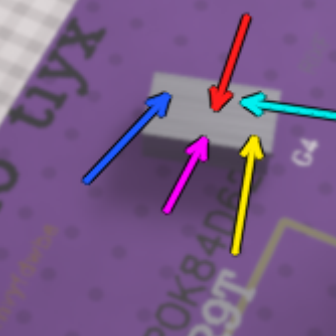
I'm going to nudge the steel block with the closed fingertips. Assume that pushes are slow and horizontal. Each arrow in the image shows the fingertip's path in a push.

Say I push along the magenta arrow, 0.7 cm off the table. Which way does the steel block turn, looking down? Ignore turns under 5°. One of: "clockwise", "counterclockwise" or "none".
none
